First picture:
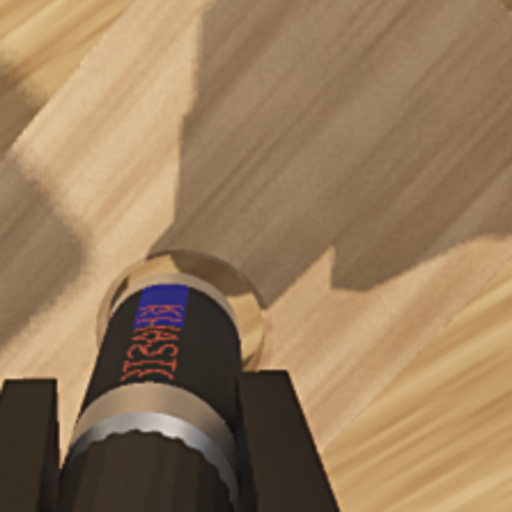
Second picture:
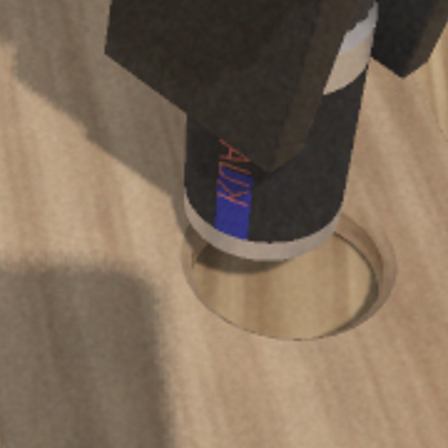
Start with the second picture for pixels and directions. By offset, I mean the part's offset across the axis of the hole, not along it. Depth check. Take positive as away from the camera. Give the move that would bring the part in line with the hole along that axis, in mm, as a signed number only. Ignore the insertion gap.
-2
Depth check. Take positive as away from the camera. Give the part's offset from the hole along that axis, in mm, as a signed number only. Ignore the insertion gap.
+2
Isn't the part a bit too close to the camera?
No
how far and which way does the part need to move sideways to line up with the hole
4 mm right
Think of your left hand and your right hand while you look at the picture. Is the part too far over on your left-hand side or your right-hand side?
It's too far over on the left-hand side.
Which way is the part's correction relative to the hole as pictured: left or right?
Right
